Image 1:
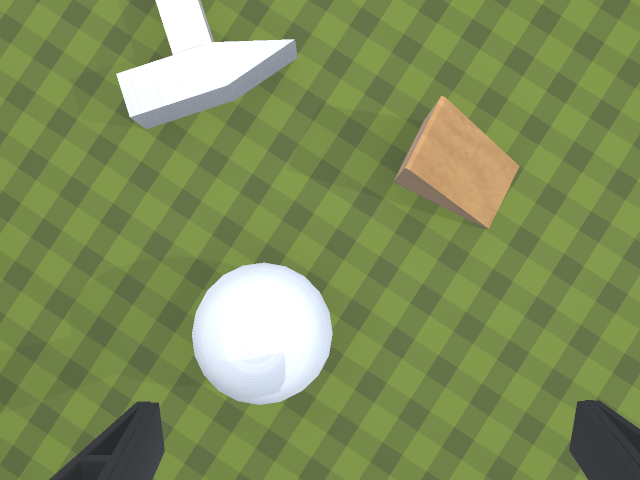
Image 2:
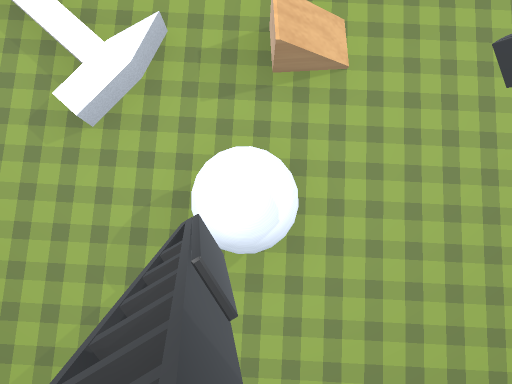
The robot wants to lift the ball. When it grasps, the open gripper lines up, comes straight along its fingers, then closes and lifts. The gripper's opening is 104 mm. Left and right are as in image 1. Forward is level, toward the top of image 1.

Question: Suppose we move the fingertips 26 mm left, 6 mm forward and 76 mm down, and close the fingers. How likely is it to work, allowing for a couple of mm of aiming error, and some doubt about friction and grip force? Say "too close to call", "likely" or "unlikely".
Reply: likely

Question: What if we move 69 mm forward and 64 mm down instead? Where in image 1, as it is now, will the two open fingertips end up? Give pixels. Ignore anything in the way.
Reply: (217, 190) and (488, 188)
